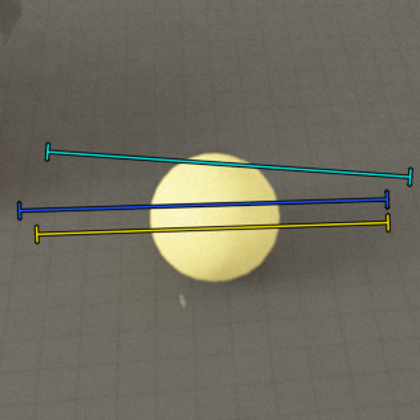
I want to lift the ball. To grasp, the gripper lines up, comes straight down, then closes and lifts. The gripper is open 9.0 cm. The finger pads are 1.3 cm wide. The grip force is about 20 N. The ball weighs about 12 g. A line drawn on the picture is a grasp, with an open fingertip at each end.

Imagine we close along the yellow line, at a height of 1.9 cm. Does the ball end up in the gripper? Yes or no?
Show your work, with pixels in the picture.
Open fingertips: (36, 234) and (388, 222)
Way in: clear.
The fingers overlap it by 1.4 cm from their tips.
Width at the pads: 3.2 cm
Once gripped, the pads press on it about 10° from head-on.
Weight: about 12 g
Center of mass: (215, 217), 0.6 cm horizontally from the middle of where it's gripped
The pads can hold that.
Answer: Yes
